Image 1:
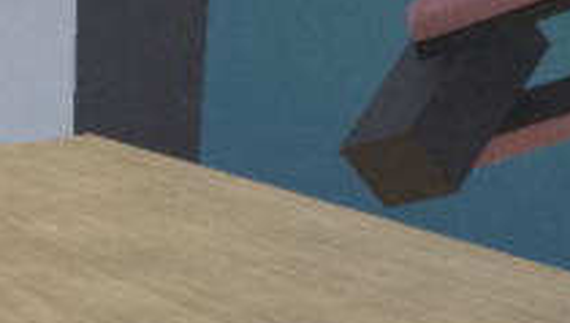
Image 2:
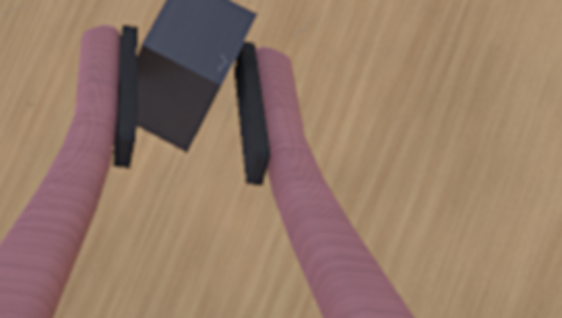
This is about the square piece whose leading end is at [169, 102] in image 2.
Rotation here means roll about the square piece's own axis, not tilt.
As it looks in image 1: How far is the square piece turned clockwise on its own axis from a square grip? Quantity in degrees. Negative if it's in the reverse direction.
-22
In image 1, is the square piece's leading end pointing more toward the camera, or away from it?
Toward
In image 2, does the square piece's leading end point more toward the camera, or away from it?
Away
